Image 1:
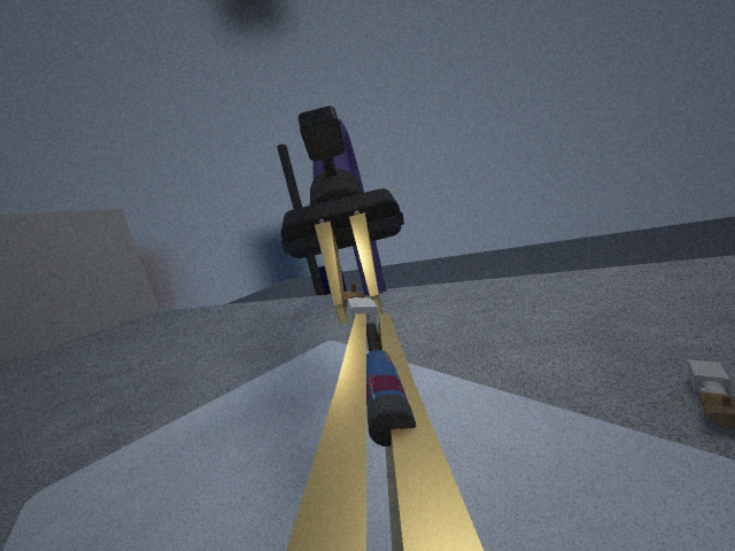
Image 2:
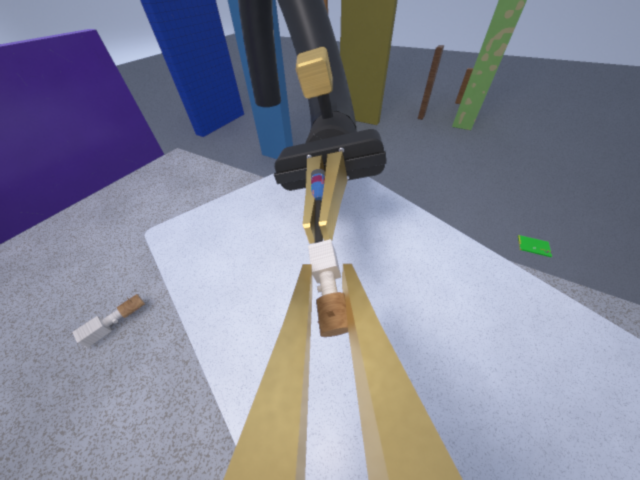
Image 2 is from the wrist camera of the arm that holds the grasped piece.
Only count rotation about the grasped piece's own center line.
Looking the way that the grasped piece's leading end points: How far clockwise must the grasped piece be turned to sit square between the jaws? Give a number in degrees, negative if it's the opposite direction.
15
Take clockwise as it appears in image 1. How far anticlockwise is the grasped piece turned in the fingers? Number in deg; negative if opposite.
-15
